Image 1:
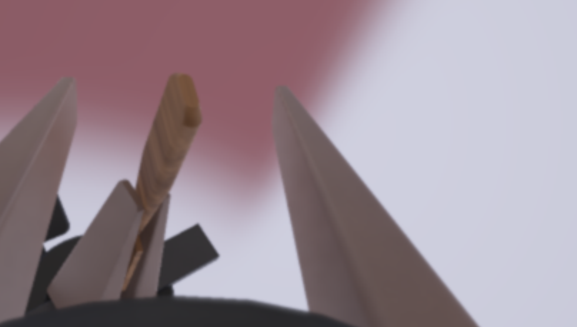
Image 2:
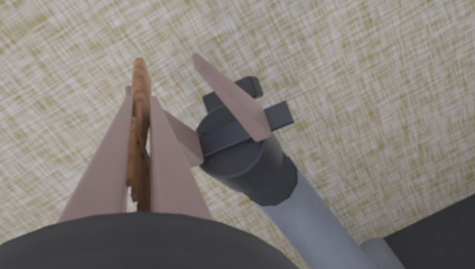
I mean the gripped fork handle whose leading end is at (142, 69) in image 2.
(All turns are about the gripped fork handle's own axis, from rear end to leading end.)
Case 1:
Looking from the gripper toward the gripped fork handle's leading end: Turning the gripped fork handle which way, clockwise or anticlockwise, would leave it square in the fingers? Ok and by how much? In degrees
Clockwise, 18°
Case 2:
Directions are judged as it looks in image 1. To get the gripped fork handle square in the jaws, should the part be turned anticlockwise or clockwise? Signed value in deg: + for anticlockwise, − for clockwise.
+18
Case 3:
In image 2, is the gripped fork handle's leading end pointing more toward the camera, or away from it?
Away
